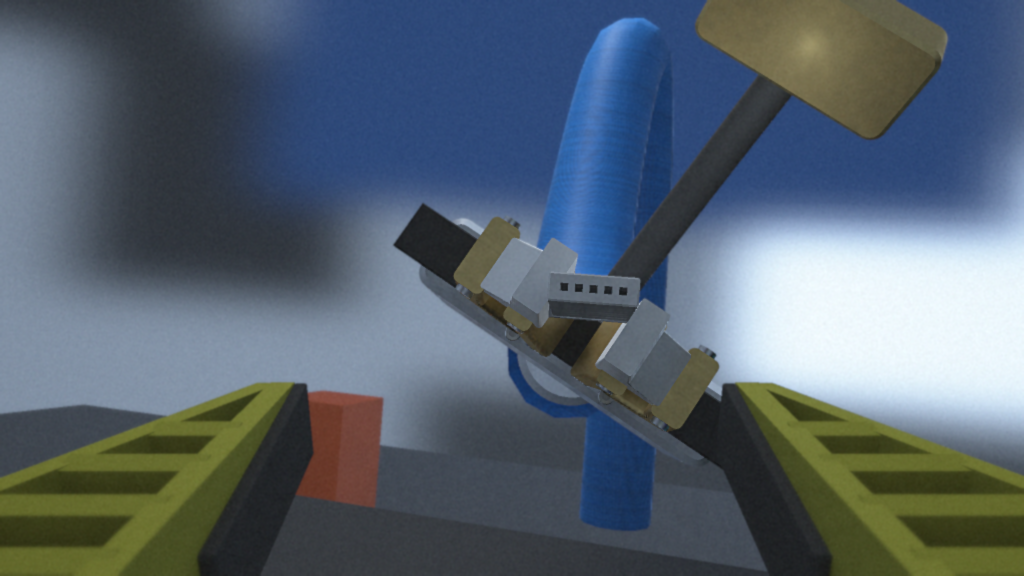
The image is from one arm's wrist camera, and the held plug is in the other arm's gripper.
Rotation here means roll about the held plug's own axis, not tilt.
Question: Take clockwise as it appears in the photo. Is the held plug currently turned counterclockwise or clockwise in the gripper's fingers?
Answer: Counterclockwise
